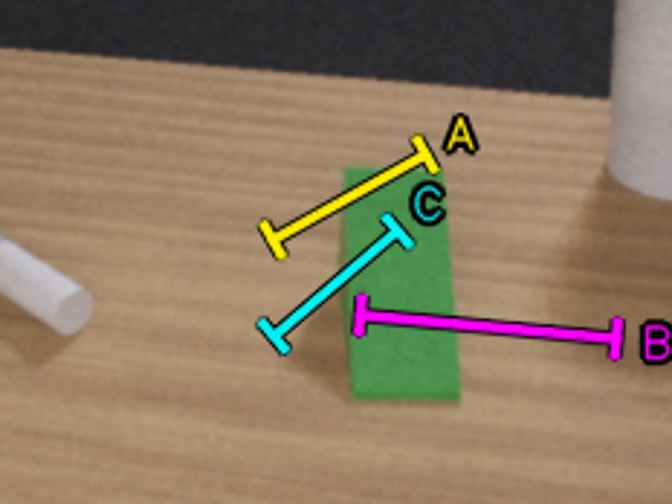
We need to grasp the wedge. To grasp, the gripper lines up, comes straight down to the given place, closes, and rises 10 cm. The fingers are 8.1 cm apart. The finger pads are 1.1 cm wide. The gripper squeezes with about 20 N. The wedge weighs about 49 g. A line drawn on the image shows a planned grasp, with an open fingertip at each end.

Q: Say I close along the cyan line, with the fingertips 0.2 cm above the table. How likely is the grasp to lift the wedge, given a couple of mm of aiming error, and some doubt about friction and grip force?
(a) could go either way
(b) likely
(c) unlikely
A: c
